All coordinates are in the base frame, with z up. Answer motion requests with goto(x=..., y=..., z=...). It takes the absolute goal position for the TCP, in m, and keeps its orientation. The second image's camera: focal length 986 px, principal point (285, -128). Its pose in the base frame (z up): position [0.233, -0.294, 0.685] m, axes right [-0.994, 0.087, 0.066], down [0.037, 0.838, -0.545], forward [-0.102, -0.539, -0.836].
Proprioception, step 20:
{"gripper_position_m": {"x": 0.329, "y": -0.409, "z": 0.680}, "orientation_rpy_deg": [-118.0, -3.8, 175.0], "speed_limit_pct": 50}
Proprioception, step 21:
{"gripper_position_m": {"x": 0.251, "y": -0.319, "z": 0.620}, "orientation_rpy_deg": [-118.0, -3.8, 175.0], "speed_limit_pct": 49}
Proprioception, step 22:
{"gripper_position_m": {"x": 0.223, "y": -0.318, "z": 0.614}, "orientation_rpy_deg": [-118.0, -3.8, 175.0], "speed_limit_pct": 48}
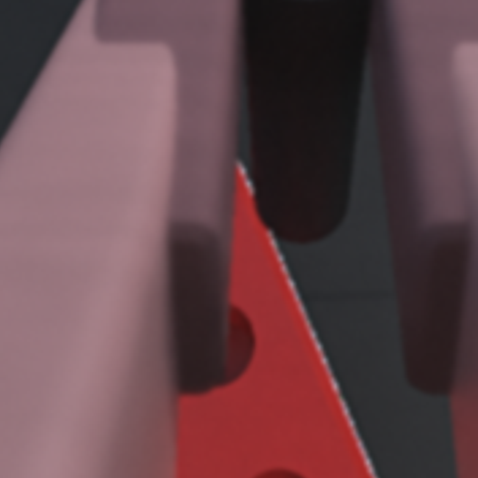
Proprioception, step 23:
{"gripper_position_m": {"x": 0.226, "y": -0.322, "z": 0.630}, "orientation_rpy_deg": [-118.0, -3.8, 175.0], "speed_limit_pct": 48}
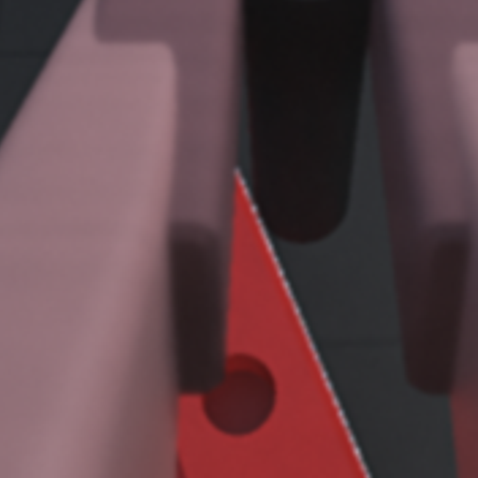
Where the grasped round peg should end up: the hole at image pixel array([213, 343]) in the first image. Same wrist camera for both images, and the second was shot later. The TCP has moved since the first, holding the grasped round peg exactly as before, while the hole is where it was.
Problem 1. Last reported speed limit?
48%
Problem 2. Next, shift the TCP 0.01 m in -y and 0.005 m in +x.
goto(x=0.231, y=-0.332, z=0.630)
